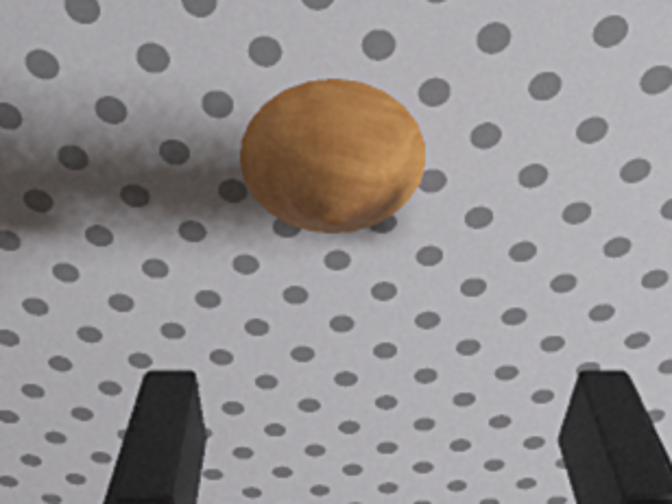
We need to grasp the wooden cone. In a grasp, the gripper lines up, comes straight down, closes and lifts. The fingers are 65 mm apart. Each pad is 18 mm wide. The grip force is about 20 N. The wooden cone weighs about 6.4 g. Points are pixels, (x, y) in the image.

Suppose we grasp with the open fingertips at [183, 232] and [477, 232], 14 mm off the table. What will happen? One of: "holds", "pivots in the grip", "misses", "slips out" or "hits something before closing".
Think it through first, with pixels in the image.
Way in: clear.
The fingers overlap it by 7 mm from their tips.
They meet a corner or a slope.
That's too steep for friction to hold.
Answer: slips out
